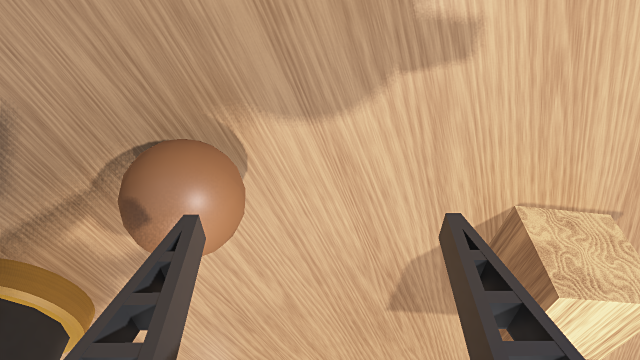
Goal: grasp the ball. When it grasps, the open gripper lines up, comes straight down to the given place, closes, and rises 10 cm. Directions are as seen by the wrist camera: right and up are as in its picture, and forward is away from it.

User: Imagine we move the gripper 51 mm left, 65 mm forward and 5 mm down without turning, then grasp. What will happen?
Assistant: It's held firmly, and lifts cleanly.

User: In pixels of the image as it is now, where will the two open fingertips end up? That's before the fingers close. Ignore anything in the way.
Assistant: [126, 220] and [273, 220]
